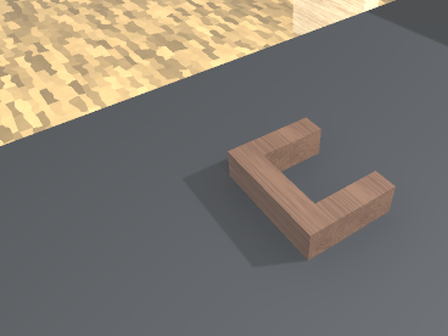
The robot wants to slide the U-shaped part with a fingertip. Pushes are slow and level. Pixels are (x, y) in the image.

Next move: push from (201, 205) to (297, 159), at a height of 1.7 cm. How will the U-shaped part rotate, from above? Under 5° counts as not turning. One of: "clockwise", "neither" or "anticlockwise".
clockwise

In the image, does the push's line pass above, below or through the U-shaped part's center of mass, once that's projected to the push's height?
Above it

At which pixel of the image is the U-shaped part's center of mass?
(298, 185)

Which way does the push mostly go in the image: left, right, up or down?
right
